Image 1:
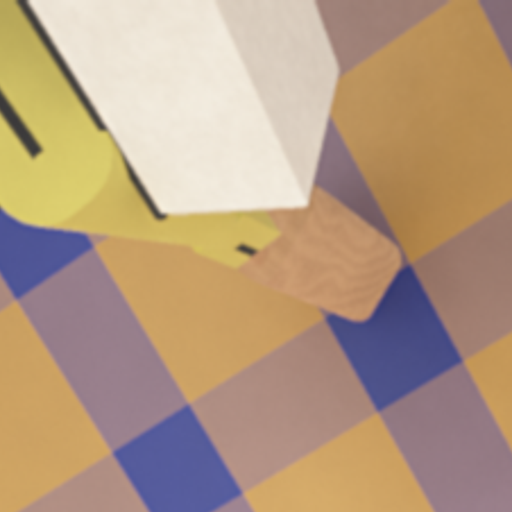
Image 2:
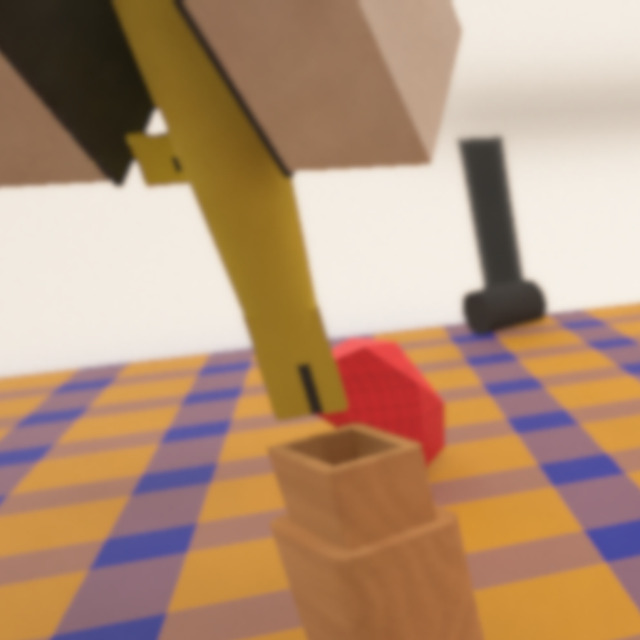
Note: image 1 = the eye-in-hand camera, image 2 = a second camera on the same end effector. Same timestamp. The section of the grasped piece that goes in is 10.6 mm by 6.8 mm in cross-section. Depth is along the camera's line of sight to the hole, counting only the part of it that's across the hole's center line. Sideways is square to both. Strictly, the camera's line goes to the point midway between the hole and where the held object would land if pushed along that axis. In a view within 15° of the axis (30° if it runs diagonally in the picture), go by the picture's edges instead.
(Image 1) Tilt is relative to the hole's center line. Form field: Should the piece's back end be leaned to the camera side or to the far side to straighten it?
The back end should be leaned 1.8° to the far side.

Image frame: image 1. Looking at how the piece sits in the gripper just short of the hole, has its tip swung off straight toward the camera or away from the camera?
Its tip has swung 1.8° away from the camera.

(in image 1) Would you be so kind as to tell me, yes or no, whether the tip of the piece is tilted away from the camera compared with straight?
Yes

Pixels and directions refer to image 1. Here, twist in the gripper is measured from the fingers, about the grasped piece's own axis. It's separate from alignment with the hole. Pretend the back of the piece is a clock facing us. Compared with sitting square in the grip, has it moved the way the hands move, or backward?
It has moved backward, 31.1°.

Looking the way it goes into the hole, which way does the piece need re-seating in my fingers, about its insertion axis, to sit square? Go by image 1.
Clockwise

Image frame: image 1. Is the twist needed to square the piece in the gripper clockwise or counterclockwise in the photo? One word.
clockwise

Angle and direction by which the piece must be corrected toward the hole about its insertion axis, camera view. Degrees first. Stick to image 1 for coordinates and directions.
21.0° counterclockwise

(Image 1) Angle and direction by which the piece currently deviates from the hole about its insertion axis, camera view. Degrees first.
21.0° clockwise

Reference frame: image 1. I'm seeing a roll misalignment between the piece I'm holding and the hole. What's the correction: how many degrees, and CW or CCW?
21.0° CCW

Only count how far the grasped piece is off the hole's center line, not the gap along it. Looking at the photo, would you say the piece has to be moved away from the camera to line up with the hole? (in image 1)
Yes

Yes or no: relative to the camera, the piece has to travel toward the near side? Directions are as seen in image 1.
No

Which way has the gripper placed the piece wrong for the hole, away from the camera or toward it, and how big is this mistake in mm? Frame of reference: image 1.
Toward the camera, 6.3 mm.

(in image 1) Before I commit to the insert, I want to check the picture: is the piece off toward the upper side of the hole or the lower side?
It's off toward the lower side in the picture.
